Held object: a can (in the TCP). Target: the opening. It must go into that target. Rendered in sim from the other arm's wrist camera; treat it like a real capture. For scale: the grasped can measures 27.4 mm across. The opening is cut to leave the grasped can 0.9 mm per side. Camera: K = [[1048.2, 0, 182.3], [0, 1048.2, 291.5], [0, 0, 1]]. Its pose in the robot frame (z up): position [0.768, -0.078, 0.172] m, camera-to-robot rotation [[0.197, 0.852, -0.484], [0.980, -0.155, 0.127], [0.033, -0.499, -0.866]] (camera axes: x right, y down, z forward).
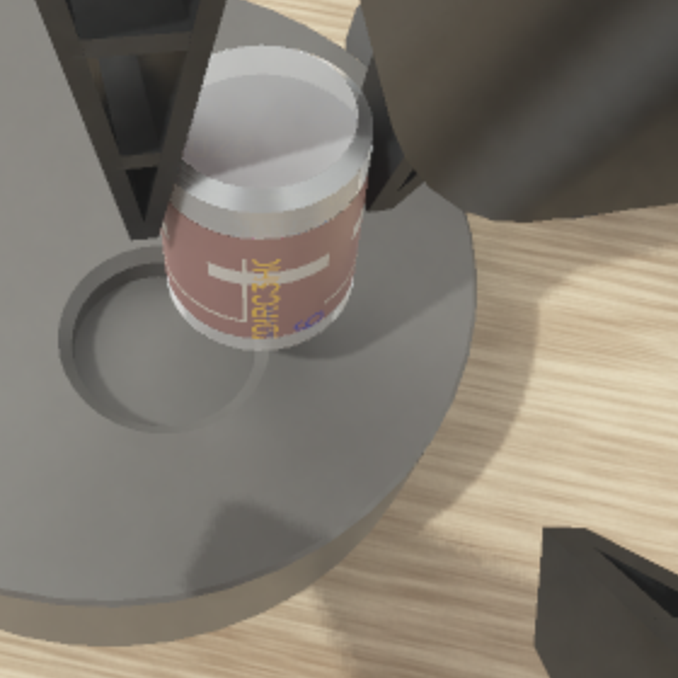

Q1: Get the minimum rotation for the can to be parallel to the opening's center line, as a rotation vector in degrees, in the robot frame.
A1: [-4, 4, 0]
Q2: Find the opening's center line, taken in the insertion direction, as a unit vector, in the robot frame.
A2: [0.00, 0.00, -1.00]
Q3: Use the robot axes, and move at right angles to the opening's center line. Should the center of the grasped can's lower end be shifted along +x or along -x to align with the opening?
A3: +x
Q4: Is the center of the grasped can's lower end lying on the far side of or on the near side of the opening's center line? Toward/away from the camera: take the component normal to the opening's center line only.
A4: far side
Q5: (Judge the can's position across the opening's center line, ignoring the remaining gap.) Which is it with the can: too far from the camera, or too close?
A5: Too far from the camera, 5.8 mm.
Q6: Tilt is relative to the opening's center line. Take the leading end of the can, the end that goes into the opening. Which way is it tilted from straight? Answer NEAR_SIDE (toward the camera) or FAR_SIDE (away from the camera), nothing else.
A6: NEAR_SIDE
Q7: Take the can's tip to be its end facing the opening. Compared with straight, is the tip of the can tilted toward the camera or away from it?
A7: The tip is tilted 2.8° toward the camera.
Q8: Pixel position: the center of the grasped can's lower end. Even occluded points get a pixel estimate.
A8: (259, 278)
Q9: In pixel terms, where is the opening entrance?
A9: (164, 334)
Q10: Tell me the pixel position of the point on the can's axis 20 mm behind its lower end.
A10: (260, 194)
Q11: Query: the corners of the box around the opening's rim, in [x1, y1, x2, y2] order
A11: [71, 255, 257, 421]
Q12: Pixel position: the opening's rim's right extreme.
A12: (257, 345)
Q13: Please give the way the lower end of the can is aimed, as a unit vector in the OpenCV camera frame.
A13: [0.06, 0.55, 0.83]
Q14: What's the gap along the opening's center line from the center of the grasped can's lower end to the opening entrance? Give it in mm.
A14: 10.6 mm
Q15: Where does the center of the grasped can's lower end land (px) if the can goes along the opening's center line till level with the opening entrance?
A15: (253, 312)
